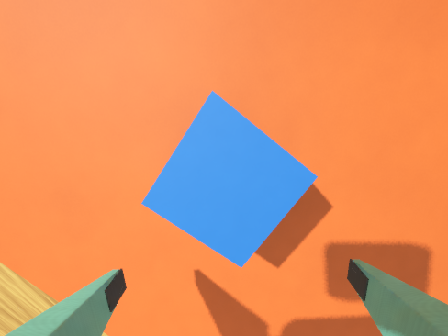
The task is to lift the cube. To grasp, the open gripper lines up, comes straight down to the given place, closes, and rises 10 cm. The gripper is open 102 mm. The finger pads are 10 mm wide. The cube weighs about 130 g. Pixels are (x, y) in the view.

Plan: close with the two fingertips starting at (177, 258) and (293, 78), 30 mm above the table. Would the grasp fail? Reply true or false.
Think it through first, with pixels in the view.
Way in: clear.
The fingers overlap it by 22 mm from their tips.
Width at the pads: 52 mm
Once gripped, the pads press on it head-on.
Weight: about 130 g
Center of mass: (229, 178), 0 mm horizontally from the middle of where it's gripped
The pads can hold that.
Answer: false
